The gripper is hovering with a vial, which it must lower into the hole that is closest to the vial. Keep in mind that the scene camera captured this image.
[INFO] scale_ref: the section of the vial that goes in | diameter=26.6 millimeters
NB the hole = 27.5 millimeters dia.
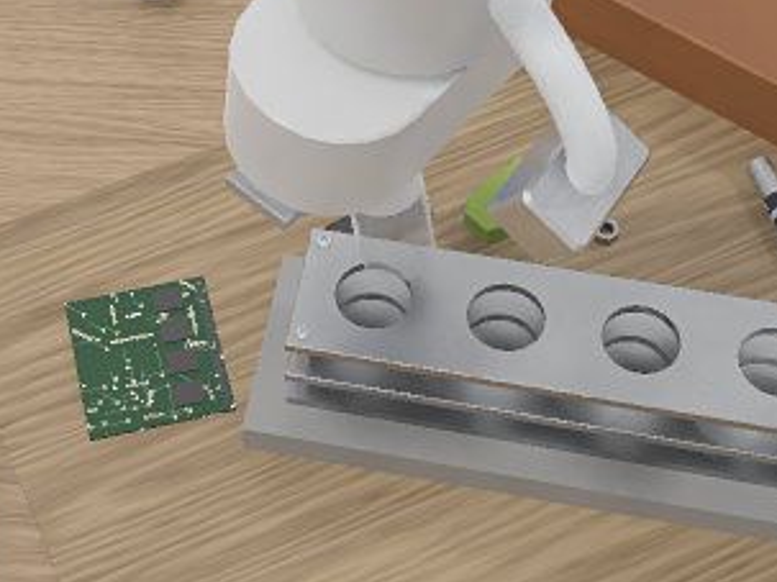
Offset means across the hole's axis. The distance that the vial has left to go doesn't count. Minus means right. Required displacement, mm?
7.6 mm
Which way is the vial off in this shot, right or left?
It's off to the right.
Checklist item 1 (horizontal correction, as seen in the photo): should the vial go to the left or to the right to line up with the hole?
Left
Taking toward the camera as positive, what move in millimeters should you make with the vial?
10.5 mm
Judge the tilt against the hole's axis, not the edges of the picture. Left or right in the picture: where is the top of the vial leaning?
Left
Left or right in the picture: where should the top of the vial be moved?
Right
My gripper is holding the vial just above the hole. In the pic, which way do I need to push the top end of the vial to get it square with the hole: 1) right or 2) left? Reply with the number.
1
